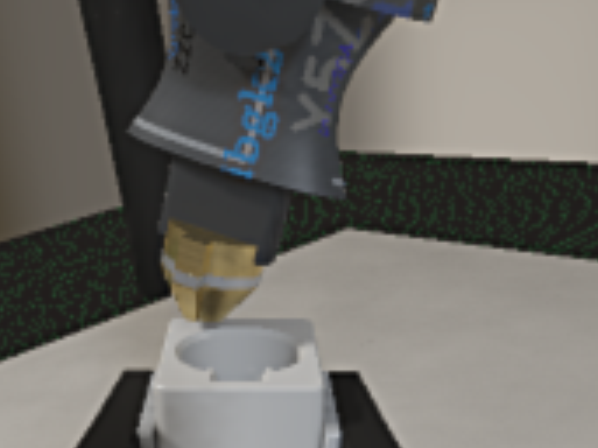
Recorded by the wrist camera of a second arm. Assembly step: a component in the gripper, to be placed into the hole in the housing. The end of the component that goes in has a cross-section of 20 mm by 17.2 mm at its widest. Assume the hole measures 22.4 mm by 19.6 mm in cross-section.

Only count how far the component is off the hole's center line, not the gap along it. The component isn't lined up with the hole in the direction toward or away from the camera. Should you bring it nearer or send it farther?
Nearer
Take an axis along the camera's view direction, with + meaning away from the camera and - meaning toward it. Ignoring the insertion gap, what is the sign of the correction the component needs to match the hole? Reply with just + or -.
-
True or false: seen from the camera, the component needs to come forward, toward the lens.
True
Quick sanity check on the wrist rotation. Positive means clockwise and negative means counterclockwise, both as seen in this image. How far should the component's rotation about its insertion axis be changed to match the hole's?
-20°
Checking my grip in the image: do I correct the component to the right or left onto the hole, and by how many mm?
Right, 6.5 mm
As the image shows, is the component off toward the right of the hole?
No
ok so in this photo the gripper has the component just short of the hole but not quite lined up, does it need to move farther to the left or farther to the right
farther to the right
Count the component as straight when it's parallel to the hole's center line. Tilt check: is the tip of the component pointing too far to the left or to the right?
left
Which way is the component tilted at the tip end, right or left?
Left
